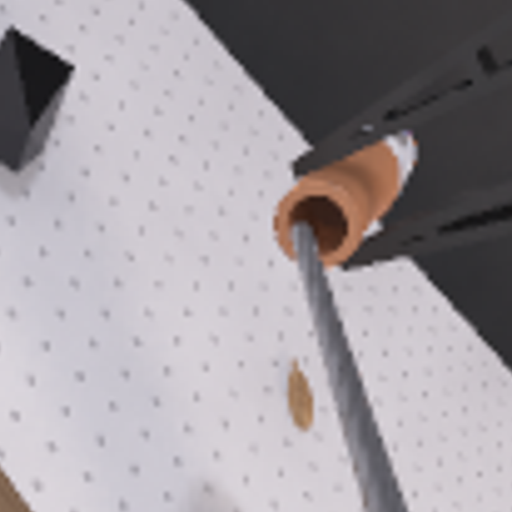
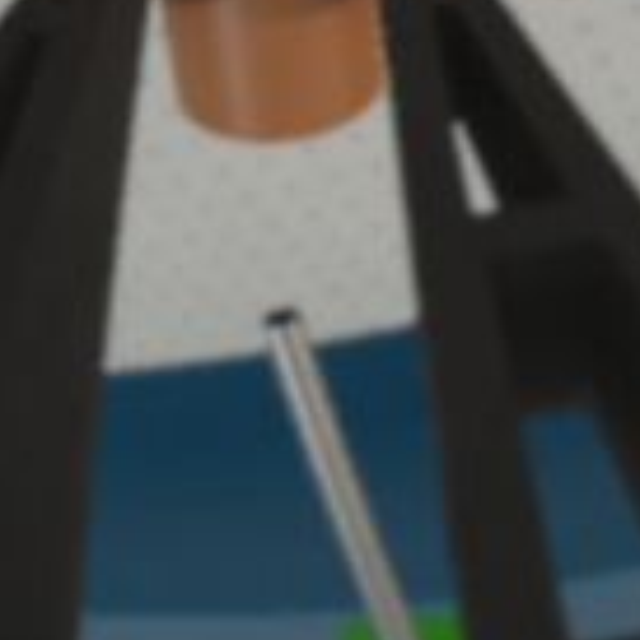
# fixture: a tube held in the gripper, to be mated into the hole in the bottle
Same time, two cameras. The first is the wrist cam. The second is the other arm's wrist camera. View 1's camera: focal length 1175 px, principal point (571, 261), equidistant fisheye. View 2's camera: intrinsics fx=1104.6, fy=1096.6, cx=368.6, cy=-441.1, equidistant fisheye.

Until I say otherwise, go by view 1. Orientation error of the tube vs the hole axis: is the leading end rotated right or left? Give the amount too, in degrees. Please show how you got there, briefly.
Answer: Leading end at (301, 233)
50 mm back along its center line: (323, 308)
If it were straight, that would be at (245, 301)
The difference has a component of 74.8 px right
At about 5.94 px/mm, that's 74.8 / 5.94 = 12.6 mm
Its tail end leans asin(12.6 / 50) = 15° that way, so its leading end points left
Answer: left, 15 degrees

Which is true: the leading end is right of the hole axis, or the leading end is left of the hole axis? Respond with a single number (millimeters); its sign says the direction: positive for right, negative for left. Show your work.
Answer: Leading end at (301, 233), hole at (317, 226)
Gap along the axis ≈ 29.2 mm
Pushed straight in, it lands at (324, 205)
Its miss has a component of 8.4 px right
Scale that way ≈ 4.29 px/mm
Offset = 8.4 / 4.29 = 2.0 mm
Answer: 2.0

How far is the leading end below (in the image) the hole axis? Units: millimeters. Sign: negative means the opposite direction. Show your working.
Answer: Leading end at (301, 233), hole at (317, 226)
Gap along the axis ≈ 29.2 mm
Pushed straight in, it lands at (324, 205)
Its miss has a component of 20.4 px up in the image
Scale that way ≈ 4.34 px/mm
Offset = 20.4 / 4.34 = 4.7 mm
Answer: -4.7

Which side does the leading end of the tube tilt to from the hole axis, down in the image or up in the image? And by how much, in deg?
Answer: up, 2 degrees
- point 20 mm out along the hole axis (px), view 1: (301, 246)
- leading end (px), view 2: (280, 317)
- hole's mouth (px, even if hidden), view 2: (280, 88)
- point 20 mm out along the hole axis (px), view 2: (302, 235)
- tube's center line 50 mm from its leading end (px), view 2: (384, 602)
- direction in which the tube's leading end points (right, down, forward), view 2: [-0.23, -0.97, 0.12]
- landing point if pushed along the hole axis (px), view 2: (243, 110)

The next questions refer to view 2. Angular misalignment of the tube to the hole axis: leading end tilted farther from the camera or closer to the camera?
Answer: farther

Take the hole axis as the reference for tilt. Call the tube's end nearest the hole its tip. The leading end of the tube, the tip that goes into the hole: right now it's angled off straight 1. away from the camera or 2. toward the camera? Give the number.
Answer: 1

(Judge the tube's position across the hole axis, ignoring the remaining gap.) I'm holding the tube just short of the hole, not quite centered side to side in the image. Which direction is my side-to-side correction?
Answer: Rightward.

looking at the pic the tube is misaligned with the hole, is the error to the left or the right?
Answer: to the left
